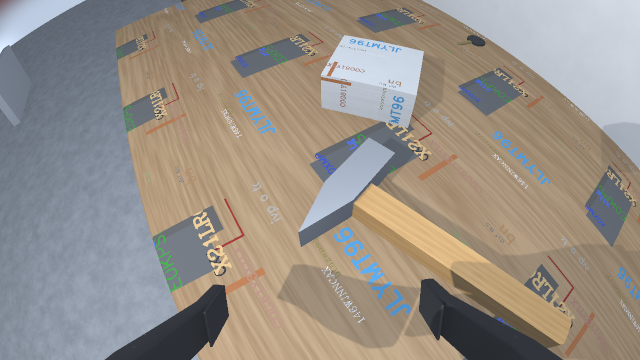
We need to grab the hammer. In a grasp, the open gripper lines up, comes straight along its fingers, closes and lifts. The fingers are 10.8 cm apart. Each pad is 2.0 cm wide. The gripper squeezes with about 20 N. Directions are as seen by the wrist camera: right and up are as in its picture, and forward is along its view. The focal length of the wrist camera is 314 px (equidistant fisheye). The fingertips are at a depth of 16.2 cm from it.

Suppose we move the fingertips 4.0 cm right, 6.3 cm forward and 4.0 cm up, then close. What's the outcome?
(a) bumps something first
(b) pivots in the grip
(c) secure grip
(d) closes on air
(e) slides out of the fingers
a

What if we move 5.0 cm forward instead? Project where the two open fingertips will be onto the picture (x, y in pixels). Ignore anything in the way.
(246, 275) and (398, 270)

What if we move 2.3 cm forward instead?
(237, 287) and (408, 282)

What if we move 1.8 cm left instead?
(197, 298) and (388, 297)
